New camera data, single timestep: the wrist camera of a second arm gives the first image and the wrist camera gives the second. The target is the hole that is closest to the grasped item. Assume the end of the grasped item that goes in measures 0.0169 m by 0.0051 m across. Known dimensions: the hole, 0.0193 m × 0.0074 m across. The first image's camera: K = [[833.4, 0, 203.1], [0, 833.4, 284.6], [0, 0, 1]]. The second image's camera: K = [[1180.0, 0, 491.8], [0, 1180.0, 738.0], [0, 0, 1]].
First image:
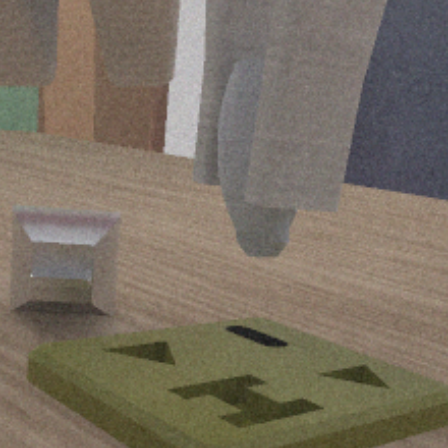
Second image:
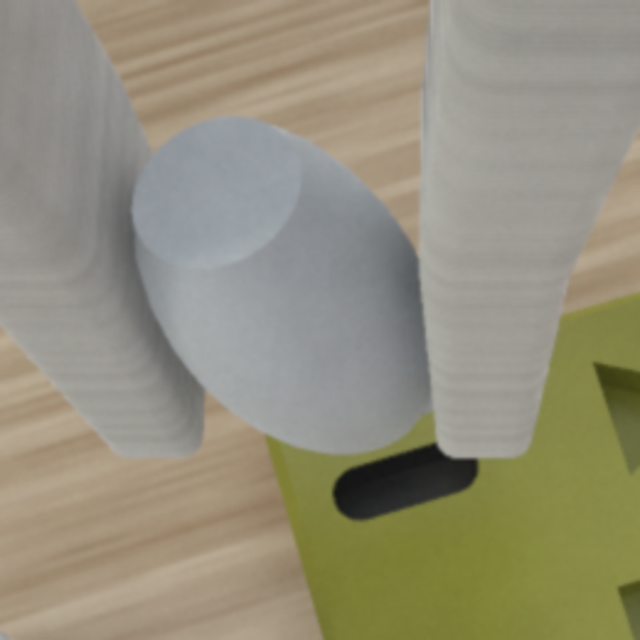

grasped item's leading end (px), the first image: [262, 256]
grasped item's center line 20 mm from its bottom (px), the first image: [262, 172]
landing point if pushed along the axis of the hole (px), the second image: [400, 481]
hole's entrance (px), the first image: [256, 336]
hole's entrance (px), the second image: [405, 479]
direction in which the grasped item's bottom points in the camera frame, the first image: [0.01, 1.00, 0.09]
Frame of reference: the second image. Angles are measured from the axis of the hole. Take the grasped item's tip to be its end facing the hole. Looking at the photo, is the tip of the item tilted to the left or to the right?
To the right.
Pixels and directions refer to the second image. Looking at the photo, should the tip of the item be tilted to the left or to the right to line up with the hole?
To the left.
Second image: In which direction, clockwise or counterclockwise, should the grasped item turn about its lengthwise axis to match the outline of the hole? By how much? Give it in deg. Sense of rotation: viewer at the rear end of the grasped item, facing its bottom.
3.2° counterclockwise
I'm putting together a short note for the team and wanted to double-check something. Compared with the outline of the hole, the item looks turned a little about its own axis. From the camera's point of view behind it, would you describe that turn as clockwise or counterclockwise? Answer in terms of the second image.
Clockwise
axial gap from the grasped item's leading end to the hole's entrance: 20 mm
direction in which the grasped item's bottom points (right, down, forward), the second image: [0.18, 0.10, 0.98]
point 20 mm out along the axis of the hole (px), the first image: [264, 255]
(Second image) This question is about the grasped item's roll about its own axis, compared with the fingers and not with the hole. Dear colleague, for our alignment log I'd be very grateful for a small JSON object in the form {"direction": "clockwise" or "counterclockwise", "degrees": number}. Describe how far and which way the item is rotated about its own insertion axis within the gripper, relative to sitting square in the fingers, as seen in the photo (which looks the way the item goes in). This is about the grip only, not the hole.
{"direction": "counterclockwise", "degrees": 13.8}
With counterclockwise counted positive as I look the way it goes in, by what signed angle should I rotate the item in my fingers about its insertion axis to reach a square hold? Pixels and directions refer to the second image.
-13.8°
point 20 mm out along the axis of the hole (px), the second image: [388, 415]
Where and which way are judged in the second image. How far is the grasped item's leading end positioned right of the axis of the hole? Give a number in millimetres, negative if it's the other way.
-1
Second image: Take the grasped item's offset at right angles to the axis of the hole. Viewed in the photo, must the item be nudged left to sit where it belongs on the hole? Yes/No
No
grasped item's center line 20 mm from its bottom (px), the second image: [325, 342]
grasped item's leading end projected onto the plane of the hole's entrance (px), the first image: [254, 335]
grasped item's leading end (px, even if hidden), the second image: [382, 419]
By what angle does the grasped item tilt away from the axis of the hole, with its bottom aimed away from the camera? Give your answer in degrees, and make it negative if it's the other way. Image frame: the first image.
-6.9
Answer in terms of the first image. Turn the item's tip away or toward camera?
away
